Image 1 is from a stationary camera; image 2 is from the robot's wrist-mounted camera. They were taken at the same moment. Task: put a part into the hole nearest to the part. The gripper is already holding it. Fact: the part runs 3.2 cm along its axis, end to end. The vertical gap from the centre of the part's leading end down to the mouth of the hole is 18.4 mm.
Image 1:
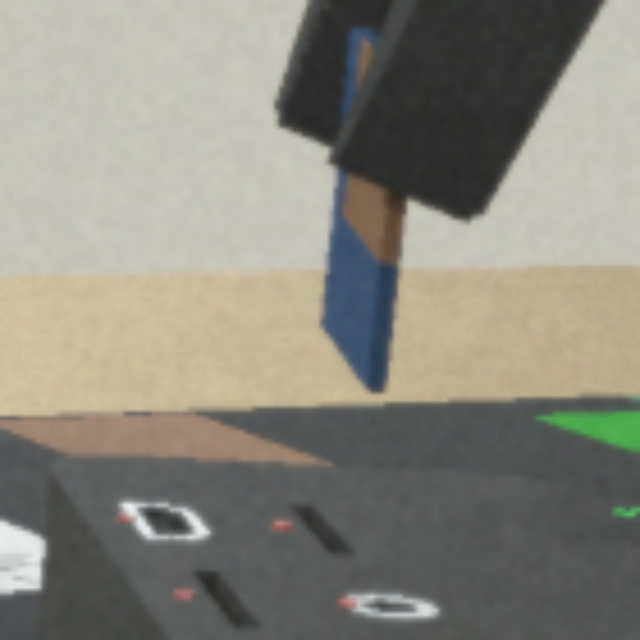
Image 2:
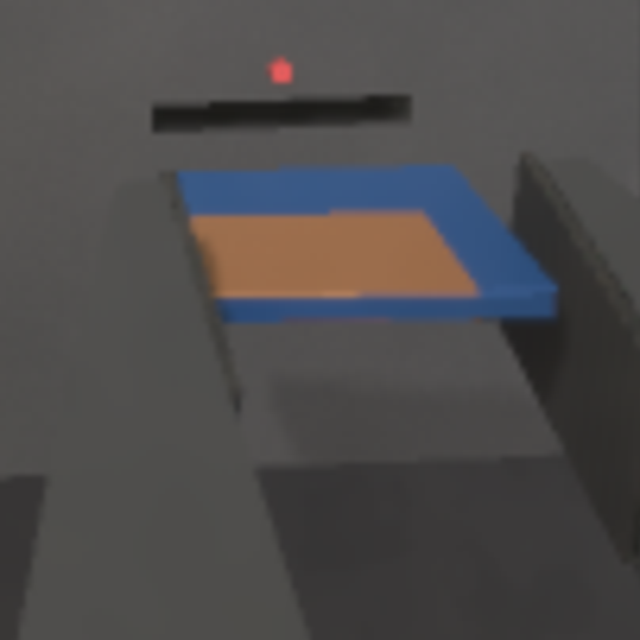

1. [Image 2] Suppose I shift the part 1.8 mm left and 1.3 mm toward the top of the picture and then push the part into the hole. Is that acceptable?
No. That move goes the wrong way. Tilt the part's back end 6 deg right, pivoting on its leading end. Shift the part 1.8 mm right and 1.3 mm toward the top of the picture. Then push it straight in.
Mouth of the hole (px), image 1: [321, 529]
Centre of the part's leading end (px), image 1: [352, 359]
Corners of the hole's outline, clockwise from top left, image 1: [287, 503], [312, 505], [357, 556], [331, 554]
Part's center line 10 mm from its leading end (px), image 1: [362, 265]
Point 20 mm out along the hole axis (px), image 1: [339, 340]
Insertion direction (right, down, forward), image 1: [-0.09, 0.96, 0.27]
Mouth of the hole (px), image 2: [281, 114]
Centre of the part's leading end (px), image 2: [308, 180]
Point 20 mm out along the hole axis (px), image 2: [335, 170]
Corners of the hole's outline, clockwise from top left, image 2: [151, 105], [410, 94], [410, 122], [152, 133]
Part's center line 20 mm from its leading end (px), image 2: [347, 253]
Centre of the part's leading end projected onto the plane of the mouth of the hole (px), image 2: [261, 126]
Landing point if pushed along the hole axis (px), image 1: [336, 533]
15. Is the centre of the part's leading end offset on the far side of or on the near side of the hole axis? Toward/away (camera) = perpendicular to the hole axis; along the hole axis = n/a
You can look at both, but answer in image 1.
Near side
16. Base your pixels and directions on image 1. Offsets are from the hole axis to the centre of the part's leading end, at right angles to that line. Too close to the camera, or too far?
Too close.
